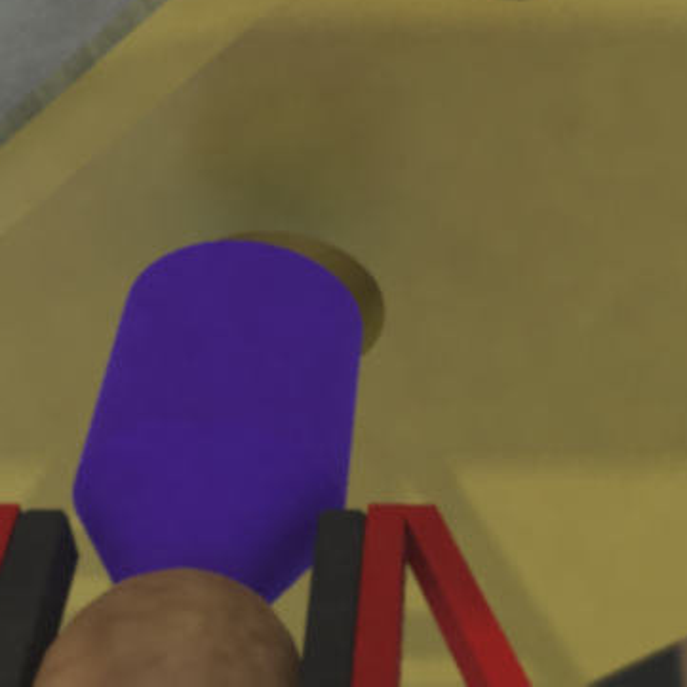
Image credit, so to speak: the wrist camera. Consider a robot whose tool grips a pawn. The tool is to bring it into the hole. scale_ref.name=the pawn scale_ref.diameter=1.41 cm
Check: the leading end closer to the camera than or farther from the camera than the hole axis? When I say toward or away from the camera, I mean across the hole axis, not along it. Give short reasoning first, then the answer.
Leading end at [245, 318], hole at [276, 309]
Gap along the axis ≈ 7.6 mm
Pushed straight in, it lands at [262, 228]
Its miss has a component of 77.4 px closer to the camera
Scale that way ≈ 10.65 px/mm
Offset = 77.4 / 10.65 = 7.3 mm
Answer: Closer
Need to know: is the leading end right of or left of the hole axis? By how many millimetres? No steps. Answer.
1.9 mm left
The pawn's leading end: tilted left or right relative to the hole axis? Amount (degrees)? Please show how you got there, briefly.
Leading end at [245, 318]
20 mm back along its center line: [184, 637]
If it were straight, that would be at [184, 637]
The difference has a component of 0.0 px left
At about 21.12 px/mm, that's 0.0 / 21.12 = 0.0 mm
Its rear end leans asin(0.0 / 20) = 0° that way
Answer: 0°
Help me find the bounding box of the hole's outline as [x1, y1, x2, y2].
[167, 231, 384, 380]
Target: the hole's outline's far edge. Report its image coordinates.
[263, 379]
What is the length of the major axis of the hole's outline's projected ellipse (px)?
218
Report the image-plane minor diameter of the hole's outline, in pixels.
148
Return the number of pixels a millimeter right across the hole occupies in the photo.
14.9
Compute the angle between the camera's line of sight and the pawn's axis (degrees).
49
